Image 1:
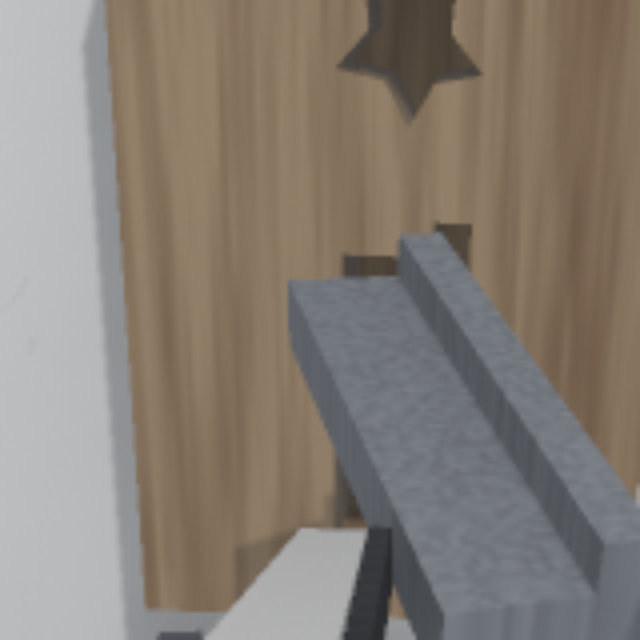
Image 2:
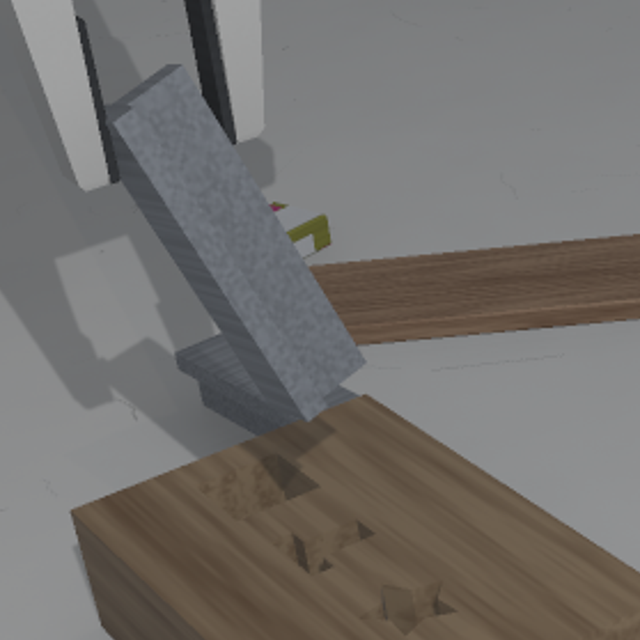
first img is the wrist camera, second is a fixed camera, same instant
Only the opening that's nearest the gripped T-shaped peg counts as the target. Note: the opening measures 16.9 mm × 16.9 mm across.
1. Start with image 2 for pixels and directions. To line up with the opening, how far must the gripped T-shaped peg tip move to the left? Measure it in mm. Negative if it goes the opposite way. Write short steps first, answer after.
Tip at (323, 387), opening at (328, 542)
Gap along the axis ≈ 33.9 mm
Pushed straight in, it lands at (351, 545)
Its miss has a component of 22.1 px to the right
Scale that way ≈ 5.2 px/mm
Offset = 22.1 / 5.2 = 4.2 mm
Answer: 4.2

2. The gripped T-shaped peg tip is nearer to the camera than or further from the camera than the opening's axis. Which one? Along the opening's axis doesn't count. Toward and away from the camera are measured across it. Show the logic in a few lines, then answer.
Tip at (323, 387), opening at (328, 542)
Gap along the axis ≈ 33.9 mm
Pushed straight in, it lands at (351, 545)
Its miss has a component of 6.5 px nearer to the camera
Scale that way ≈ 2.66 px/mm
Offset = 6.5 / 2.66 = 2.4 mm
Answer: nearer
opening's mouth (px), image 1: (406, 286)
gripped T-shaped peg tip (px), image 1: (364, 308)
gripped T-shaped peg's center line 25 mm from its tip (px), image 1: (423, 416)
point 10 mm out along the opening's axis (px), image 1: (401, 301)
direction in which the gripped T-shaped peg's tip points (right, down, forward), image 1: [-0.31, -0.57, 0.76]
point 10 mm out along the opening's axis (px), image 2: (320, 497)
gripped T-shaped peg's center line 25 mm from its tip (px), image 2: (251, 273)
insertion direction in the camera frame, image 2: [0.10, 0.81, 0.57]
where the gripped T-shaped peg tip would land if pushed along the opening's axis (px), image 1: (385, 254)
